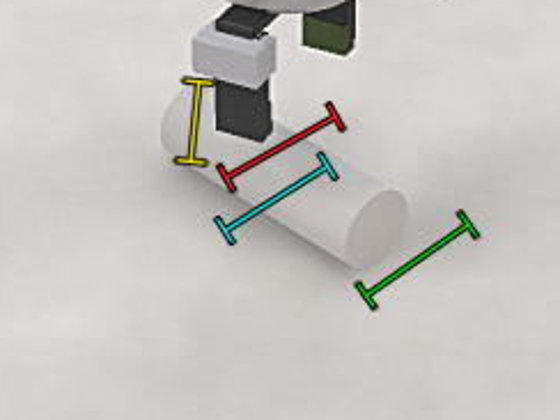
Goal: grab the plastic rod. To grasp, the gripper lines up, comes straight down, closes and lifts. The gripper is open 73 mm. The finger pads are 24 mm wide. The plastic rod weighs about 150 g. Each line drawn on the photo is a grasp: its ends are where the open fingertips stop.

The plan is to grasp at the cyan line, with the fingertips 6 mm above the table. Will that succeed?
Yes.
